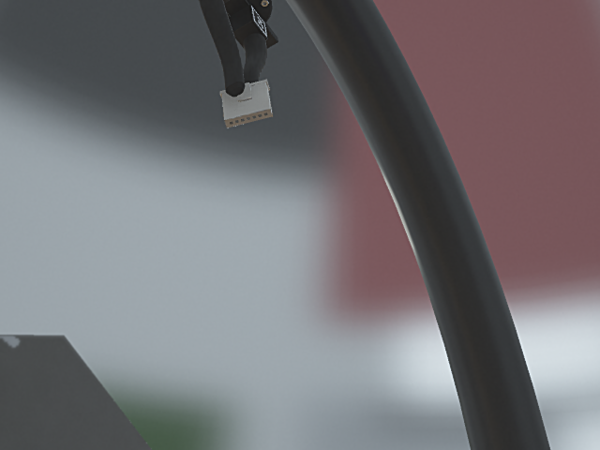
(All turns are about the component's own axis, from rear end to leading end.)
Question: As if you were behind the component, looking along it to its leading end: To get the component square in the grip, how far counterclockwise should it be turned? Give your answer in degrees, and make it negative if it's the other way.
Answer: -18.8
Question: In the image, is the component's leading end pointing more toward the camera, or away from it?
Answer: toward
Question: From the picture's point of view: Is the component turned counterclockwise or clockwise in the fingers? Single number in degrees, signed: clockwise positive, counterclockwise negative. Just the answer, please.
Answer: 18.8
